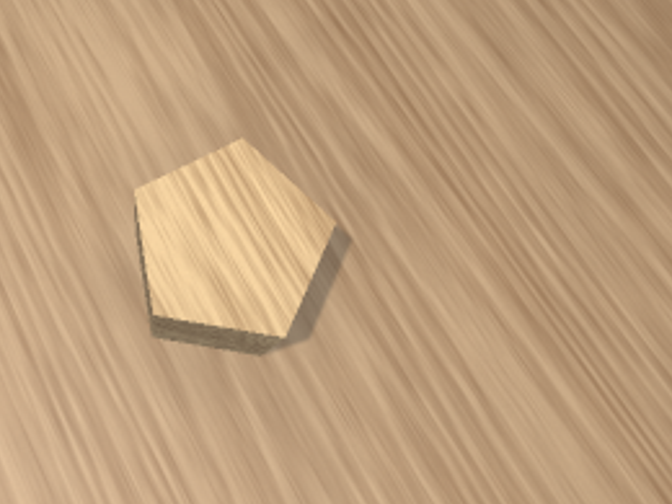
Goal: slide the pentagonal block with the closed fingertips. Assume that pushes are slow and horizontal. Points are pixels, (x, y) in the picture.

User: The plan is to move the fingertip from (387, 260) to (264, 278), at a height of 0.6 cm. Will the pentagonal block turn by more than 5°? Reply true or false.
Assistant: false
